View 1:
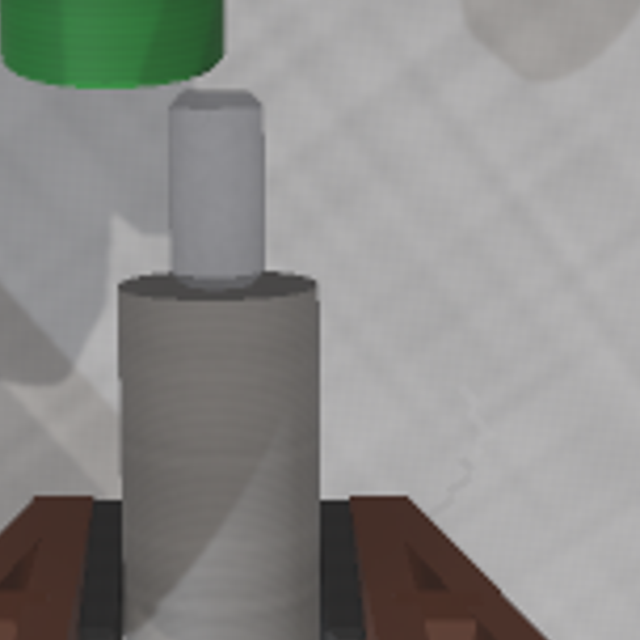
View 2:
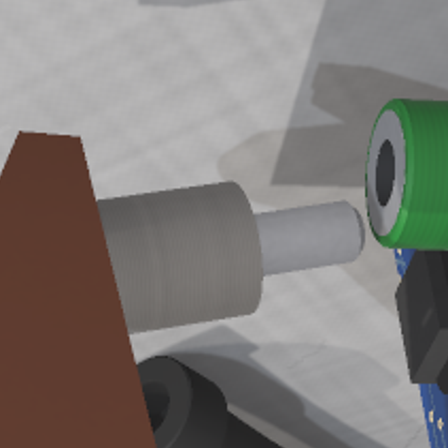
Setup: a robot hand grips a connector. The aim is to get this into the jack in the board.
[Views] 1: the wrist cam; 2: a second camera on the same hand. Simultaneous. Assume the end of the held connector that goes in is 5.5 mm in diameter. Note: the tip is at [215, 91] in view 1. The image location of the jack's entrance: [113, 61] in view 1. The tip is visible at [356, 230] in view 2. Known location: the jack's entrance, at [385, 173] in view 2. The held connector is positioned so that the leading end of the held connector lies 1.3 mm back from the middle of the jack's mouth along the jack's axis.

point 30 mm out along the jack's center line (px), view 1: [125, 524]
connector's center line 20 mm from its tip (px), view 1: [219, 436]
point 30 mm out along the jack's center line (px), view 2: [37, 158]
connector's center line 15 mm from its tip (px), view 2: [195, 254]
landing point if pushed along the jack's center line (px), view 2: [370, 230]
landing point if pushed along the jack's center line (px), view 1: [215, 69]

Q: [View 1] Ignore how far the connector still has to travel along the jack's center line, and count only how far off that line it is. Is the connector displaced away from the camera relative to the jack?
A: No

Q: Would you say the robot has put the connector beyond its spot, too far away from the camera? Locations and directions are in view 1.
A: No

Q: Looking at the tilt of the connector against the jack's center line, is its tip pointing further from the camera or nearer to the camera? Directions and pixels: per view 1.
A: further

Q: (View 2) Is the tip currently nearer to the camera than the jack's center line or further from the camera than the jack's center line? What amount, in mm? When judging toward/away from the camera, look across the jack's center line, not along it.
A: 3.5 mm further

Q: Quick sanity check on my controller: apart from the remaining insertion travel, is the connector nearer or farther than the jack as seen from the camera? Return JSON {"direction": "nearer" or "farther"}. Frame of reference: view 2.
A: {"direction": "farther"}
